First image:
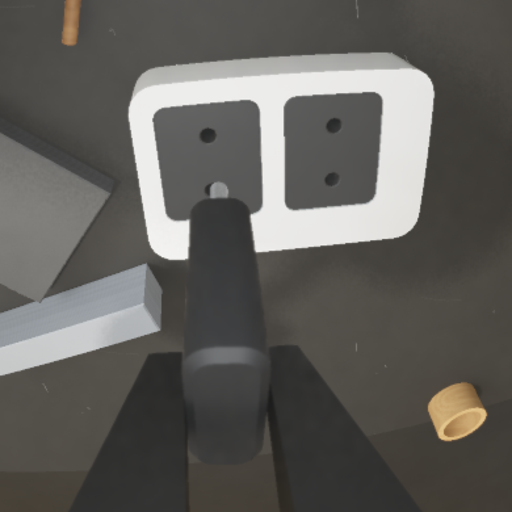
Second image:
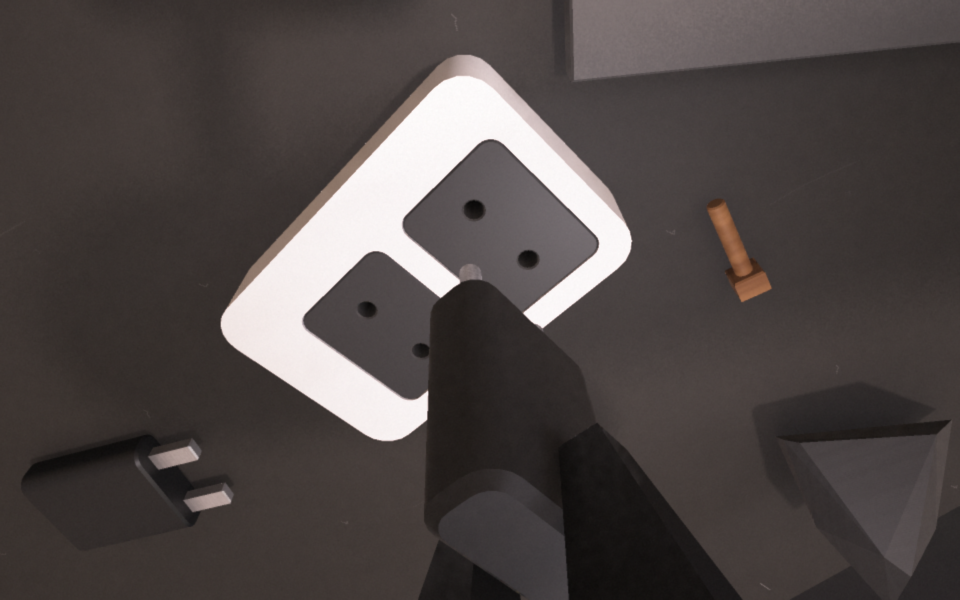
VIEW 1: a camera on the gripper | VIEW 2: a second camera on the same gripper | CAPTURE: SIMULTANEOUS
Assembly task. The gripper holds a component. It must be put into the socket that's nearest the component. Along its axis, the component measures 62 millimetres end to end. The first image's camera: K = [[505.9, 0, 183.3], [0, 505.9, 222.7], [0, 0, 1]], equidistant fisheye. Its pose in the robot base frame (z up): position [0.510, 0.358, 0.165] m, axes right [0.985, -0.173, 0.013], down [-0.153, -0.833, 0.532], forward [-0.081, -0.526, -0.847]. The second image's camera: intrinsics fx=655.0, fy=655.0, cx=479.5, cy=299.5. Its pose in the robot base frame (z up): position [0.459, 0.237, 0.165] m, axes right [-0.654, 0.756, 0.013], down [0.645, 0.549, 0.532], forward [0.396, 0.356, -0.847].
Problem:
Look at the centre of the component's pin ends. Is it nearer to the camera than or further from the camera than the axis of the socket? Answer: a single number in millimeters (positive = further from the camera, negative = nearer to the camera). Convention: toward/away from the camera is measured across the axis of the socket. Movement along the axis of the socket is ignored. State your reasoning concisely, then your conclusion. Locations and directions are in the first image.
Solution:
The first image: leading end at (219, 220), socket at (210, 164)
The second image: leading end at (502, 302), socket at (501, 235)
Let g be the gap along the axis, d the offset away from the first image's camera, and s the offset to the right in the first image
s ≈ 0.2 mm
In the first image it looks 14.9 mm out along the axis: 0.43 g + 0.9 d = 14.9
In the second image it looks 13.4 mm out along the axis: 0.45 g - 0.66 d + 0.6 s = 13.4
Solving: g = 31.6 mm, d = 1.4 mm
So: +1.4
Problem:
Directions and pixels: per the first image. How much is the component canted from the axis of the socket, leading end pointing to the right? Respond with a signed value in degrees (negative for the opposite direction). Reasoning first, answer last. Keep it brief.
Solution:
Leading end at (219, 220)
50 mm back along its center line: (224, 366)
If it were straight, that would be at (238, 366)
The difference has a component of 13.4 px to the left
At about 5.5 px/mm, that's 13.4 / 5.5 = 2.4 mm
Its tail end leans asin(2.4 / 50) = 3° that way, so its leading end points to the right
So: +3
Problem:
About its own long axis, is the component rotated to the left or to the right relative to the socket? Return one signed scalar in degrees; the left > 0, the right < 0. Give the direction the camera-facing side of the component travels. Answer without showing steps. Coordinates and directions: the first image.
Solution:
-3
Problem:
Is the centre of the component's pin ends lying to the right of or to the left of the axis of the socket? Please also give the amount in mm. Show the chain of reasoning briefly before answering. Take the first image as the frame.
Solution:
Leading end at (219, 220), socket at (210, 164)
Gap along the axis ≈ 31.5 mm
Pushed straight in, it lands at (212, 167)
Its miss has a component of 0.7 px to the right
Scale that way ≈ 3.19 px/mm
Offset = 0.7 / 3.19 = 0.2 mm
So: right, 0.2 mm
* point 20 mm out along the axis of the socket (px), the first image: (214, 195)
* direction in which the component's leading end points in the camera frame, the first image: [0.04, -0.53, 0.84]
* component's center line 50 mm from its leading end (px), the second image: (530, 489)
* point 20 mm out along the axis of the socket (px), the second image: (505, 277)
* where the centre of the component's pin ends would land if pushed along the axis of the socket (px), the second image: (496, 233)
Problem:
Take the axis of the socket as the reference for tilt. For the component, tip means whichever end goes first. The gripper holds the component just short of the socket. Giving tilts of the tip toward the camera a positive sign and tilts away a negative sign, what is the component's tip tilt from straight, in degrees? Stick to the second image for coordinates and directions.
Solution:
-2°
